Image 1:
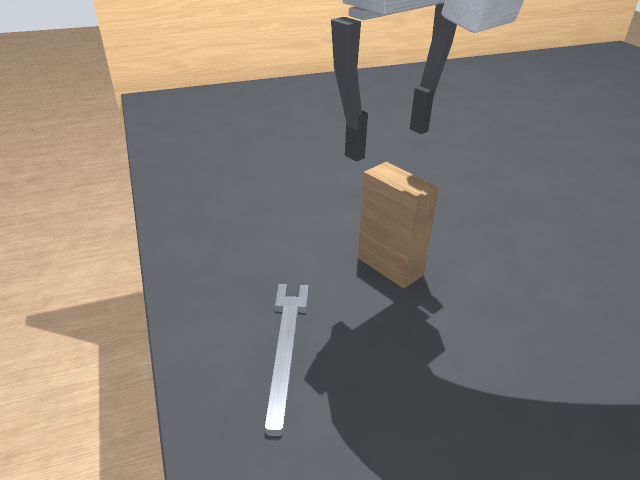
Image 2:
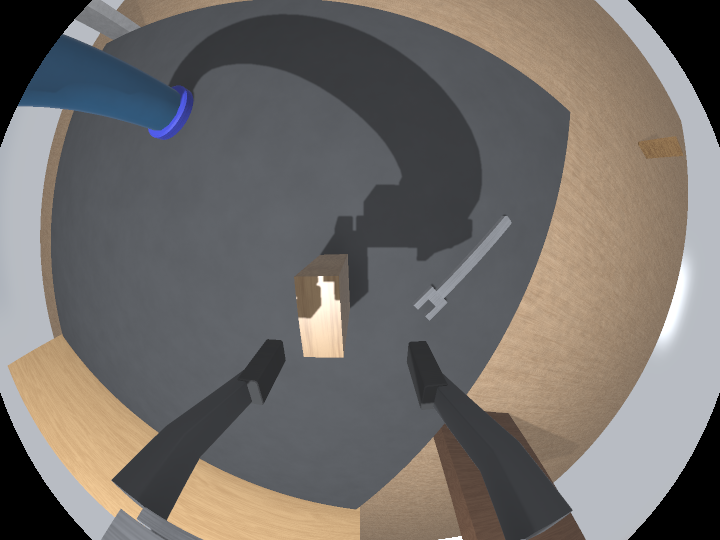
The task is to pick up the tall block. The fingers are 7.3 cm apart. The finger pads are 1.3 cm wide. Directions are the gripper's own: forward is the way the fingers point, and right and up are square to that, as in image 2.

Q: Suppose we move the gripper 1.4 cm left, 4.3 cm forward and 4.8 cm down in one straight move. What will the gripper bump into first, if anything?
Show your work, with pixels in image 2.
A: Path of the gripper's tip: (344, 353) to (333, 374)
Height above the table: 15.6 cm to 11.3 cm
Nothing is in the way.
Answer: Nothing

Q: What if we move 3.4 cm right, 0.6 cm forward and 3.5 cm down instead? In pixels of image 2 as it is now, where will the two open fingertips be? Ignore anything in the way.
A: (343, 392) and (448, 387)

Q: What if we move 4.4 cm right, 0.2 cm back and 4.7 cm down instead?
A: (358, 412) and (461, 404)

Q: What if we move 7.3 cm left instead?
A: (191, 339) and (283, 351)

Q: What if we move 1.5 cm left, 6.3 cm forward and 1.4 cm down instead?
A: (291, 327) and (375, 328)
